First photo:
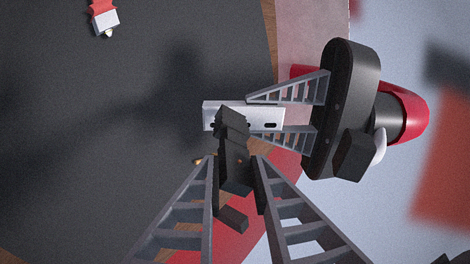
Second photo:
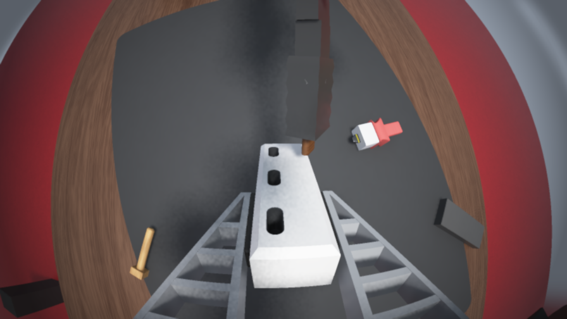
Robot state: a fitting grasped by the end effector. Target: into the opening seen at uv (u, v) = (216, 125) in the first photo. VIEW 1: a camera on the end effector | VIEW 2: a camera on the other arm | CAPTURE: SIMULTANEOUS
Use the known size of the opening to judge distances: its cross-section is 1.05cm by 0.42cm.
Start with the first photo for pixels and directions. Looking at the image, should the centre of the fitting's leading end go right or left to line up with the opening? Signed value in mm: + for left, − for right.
10.3
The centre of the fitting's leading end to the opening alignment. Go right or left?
left
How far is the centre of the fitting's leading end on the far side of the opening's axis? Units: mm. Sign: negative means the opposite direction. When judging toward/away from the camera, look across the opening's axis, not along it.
-13.6
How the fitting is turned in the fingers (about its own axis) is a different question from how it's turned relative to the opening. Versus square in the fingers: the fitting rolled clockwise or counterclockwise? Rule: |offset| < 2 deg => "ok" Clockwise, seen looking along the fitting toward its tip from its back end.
clockwise
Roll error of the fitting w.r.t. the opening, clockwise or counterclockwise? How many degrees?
clockwise, 29 deg
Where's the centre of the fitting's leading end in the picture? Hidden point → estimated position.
(229, 111)
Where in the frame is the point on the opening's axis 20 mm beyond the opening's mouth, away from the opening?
(215, 138)
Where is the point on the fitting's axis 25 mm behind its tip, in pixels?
(231, 127)
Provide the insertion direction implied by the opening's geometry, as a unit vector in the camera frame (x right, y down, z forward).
[-0.06, -0.49, 0.87]
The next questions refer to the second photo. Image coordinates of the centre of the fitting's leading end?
(307, 151)
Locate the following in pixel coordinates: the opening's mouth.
(273, 151)
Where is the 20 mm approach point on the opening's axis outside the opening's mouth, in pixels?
(273, 107)
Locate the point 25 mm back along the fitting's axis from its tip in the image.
(311, 88)
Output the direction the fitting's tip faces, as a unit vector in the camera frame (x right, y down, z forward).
[-0.01, 0.90, 0.44]
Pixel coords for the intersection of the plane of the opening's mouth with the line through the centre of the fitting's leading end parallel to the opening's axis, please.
(307, 161)
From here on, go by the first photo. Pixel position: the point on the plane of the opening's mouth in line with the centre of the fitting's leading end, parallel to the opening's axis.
(229, 109)
